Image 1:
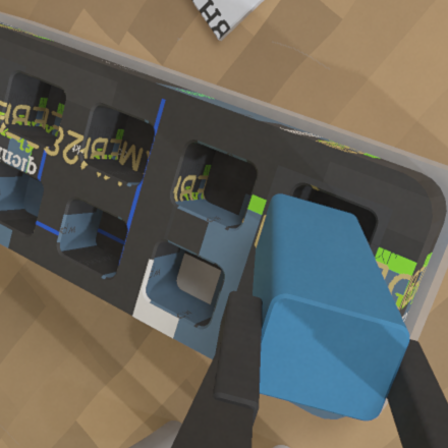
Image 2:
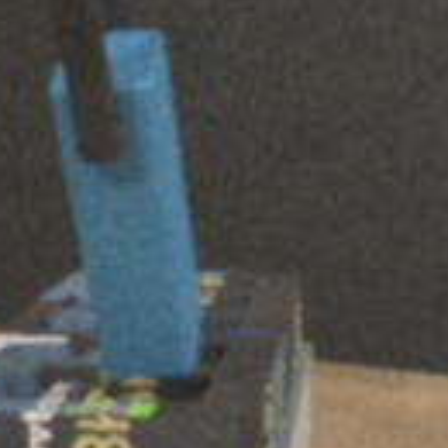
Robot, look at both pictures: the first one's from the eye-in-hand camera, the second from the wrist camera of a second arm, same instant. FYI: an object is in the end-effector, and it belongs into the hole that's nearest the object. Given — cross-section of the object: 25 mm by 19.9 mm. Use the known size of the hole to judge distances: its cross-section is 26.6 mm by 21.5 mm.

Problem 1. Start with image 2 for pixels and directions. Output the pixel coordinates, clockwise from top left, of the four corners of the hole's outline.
(120,372), (212,374), (199,400), (99,398)
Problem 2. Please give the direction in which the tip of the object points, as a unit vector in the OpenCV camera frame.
[0.13, 0.81, 0.58]
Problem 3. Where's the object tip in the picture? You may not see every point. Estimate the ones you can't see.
(154,342)
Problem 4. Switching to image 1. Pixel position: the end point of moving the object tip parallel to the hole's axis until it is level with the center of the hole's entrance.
(317,233)
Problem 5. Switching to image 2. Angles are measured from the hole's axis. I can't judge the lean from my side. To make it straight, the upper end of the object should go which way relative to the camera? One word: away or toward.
away
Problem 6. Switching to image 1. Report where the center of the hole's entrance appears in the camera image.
(324,232)
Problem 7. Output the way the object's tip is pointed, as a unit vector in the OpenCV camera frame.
[0.02, -0.29, 0.96]
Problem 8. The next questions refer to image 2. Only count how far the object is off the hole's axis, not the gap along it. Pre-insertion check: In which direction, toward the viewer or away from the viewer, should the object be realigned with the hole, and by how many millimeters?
Toward the viewer, 2 mm
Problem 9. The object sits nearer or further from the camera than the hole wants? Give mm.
Further, 2 mm.
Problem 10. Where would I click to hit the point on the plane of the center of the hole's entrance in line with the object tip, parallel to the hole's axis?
(154,383)
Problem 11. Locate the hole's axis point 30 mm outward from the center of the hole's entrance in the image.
(157,251)
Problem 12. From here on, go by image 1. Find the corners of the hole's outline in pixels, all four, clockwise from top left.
(296,181), (379,214), (353,283), (273,248)
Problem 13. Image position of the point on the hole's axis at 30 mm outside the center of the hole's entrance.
(284,243)
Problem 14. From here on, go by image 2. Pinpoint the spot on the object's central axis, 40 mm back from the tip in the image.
(128,188)
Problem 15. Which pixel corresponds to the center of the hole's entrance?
(158,385)
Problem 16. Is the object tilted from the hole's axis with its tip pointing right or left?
Right
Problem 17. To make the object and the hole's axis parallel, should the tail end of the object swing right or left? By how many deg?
Right, 7°
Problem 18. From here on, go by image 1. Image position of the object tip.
(306,236)
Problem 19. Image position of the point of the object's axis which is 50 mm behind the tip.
(319,313)
